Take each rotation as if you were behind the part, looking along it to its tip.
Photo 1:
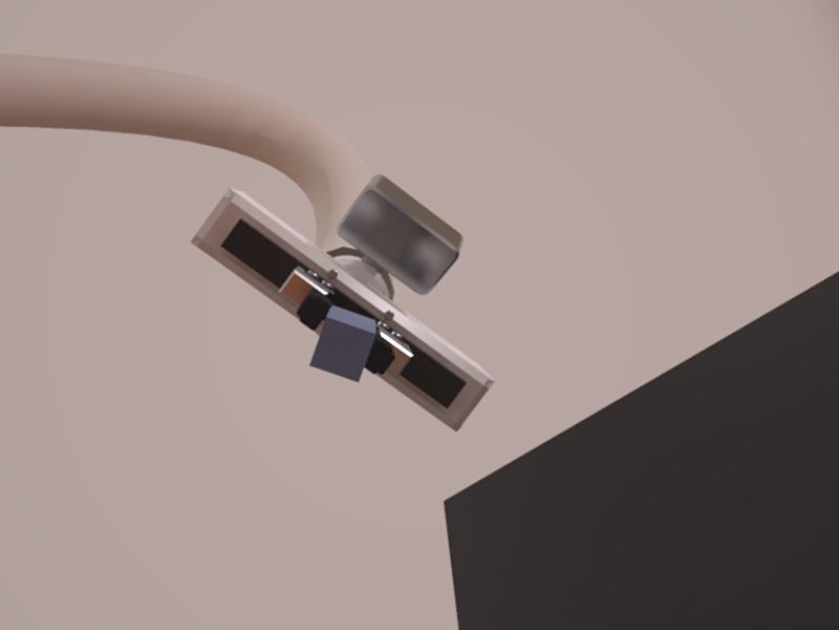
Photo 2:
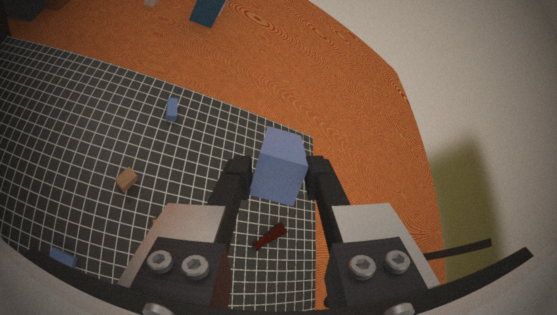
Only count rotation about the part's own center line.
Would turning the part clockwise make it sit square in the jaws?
no

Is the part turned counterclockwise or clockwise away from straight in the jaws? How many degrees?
clockwise, 17 deg
